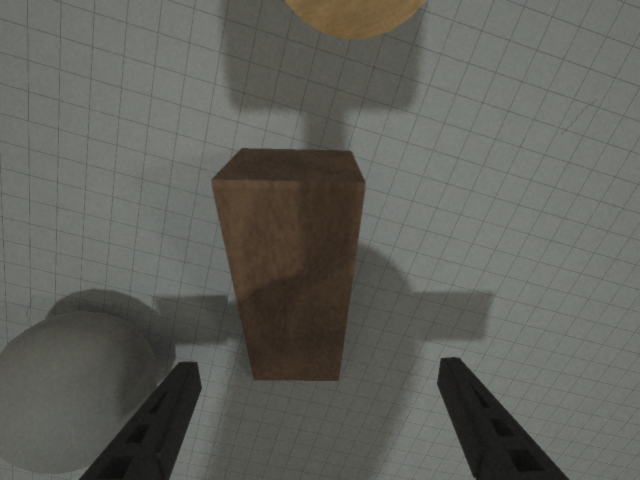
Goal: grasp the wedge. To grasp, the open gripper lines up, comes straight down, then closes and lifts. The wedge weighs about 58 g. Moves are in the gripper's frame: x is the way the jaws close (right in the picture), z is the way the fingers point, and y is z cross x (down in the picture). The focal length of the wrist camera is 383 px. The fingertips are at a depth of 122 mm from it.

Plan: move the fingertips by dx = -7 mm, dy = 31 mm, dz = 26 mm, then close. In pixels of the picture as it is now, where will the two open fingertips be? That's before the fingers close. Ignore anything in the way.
(210, 387) and (394, 384)

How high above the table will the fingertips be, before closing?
18 mm

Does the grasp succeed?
No.
